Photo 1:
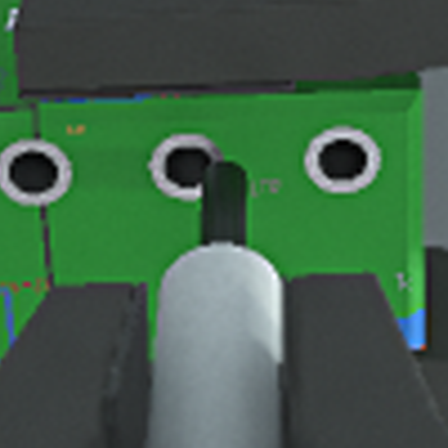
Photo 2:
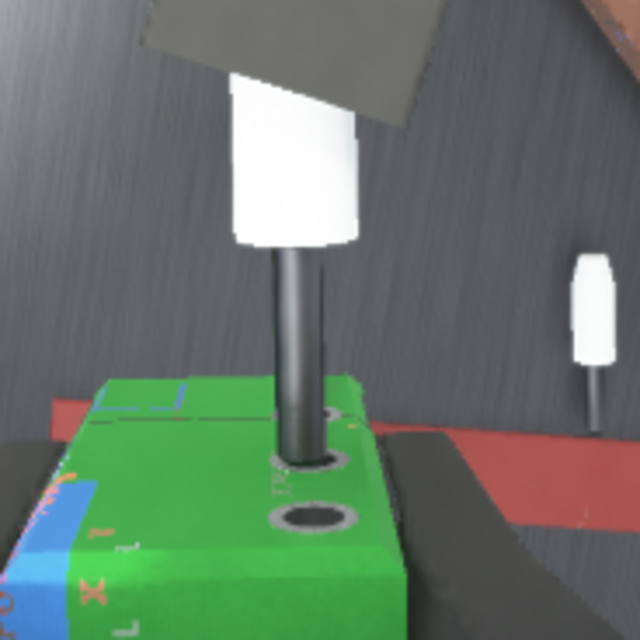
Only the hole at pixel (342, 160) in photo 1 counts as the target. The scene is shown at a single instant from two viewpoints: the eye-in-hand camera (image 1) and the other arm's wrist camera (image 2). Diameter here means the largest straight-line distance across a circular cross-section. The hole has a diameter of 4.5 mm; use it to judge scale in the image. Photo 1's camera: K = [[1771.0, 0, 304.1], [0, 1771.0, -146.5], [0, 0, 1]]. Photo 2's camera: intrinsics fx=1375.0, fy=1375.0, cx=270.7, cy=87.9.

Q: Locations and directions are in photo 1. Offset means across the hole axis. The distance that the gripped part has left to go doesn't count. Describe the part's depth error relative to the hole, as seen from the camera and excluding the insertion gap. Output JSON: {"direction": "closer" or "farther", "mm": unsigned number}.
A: {"direction": "farther", "mm": 0.8}

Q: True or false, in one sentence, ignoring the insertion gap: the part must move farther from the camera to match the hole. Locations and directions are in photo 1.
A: False, it must not move farther from the camera.

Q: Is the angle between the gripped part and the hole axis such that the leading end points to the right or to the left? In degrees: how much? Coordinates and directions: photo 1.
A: 0.0°
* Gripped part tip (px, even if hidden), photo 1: [225, 176]
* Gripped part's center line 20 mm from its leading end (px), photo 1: [220, 312]
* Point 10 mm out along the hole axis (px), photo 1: [347, 222]
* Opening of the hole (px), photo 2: [313, 517]
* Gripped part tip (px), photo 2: [301, 461]
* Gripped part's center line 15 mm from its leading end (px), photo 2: [297, 274]
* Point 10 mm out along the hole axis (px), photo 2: [310, 379]
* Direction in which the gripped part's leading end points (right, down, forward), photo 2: [0.02, 1.00, 0.03]
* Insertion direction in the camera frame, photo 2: [0.02, 1.00, 0.03]
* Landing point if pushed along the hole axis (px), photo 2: [302, 472]
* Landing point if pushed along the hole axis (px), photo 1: [225, 171]
